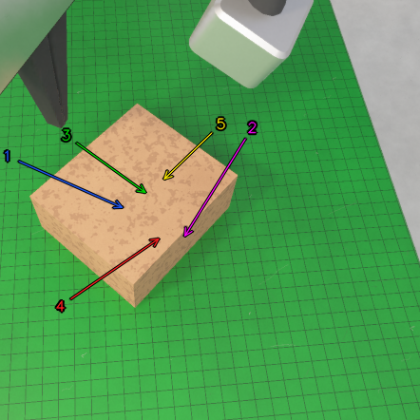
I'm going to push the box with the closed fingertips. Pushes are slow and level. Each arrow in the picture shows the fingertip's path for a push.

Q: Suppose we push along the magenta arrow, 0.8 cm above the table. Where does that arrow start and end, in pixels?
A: From (245, 138) to (184, 235)

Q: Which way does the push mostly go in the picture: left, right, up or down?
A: down

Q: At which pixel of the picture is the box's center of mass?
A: (136, 202)

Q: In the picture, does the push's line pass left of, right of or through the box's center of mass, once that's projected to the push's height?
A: Right of it

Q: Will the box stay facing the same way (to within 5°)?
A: No
